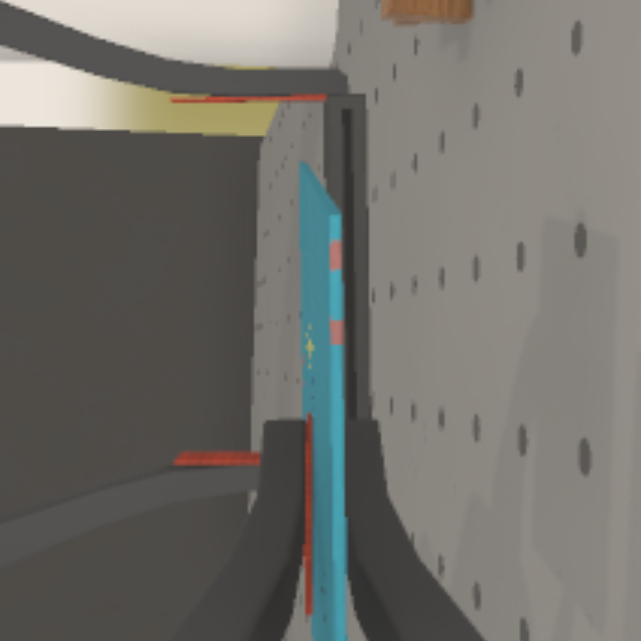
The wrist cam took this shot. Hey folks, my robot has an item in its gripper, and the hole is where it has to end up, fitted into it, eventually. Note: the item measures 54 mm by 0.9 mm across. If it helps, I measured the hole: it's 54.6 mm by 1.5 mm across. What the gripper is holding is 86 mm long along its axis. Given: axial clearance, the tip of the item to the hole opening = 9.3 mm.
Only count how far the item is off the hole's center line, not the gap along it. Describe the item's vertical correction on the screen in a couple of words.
Move it up
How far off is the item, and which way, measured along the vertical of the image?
7 mm toward the bottom
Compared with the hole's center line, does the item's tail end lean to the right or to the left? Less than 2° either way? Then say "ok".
ok
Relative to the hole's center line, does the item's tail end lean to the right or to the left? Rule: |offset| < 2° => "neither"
neither
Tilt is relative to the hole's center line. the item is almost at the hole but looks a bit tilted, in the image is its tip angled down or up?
its tip is angled up.
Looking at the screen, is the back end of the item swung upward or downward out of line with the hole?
downward
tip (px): (304, 347)
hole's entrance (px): (349, 288)
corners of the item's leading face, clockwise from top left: (298, 169), (305, 169), (310, 523), (303, 523)
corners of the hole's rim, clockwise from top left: (342, 114), (352, 114), (357, 463), (347, 463)
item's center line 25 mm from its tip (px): (310, 388)
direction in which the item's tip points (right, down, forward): [-0.04, -0.03, 1.00]
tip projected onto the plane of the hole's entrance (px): (304, 337)
